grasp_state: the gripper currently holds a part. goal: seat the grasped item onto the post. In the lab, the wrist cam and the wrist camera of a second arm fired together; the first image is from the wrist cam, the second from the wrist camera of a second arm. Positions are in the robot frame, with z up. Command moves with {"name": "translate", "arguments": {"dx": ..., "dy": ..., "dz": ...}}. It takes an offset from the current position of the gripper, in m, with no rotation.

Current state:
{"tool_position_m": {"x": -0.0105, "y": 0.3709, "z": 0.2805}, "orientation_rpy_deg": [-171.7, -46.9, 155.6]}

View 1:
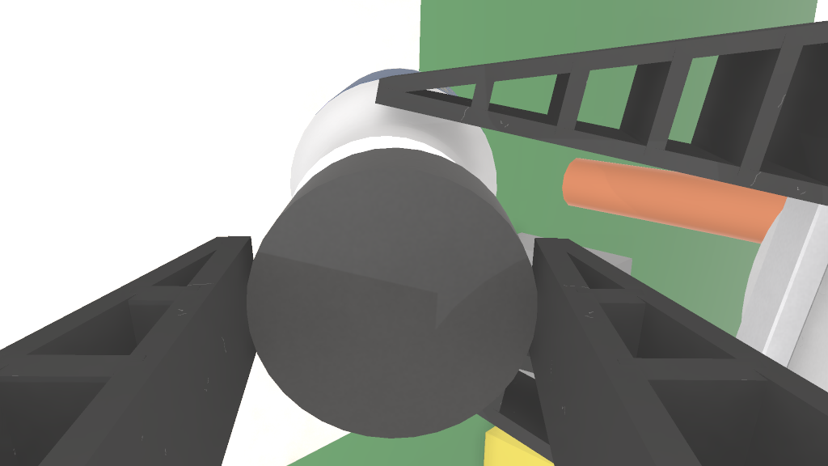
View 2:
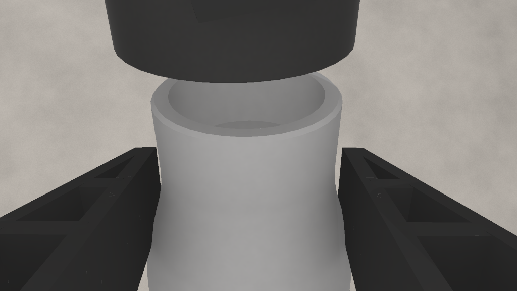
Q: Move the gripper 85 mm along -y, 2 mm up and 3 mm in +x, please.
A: {"name": "translate", "arguments": {"dx": 0.0030, "dy": -0.0850, "dz": 0.0020}}
